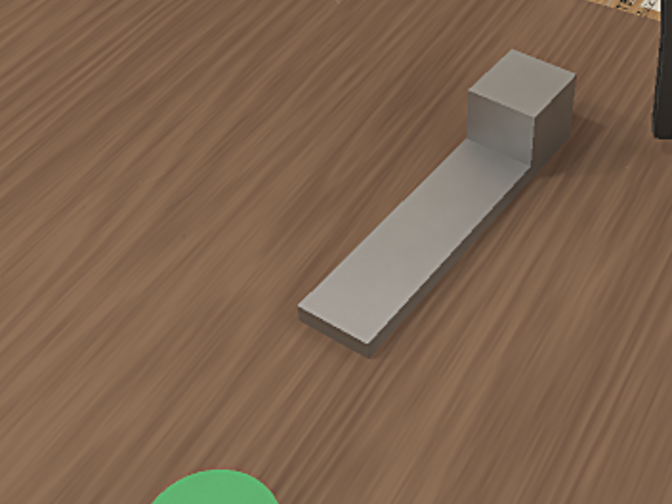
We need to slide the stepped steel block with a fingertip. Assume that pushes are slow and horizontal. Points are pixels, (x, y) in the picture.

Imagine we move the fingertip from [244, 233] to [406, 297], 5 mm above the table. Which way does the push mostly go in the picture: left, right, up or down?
right

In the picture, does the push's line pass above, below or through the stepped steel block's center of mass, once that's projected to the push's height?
Below it

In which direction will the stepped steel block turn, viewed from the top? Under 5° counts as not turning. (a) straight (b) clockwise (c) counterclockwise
c
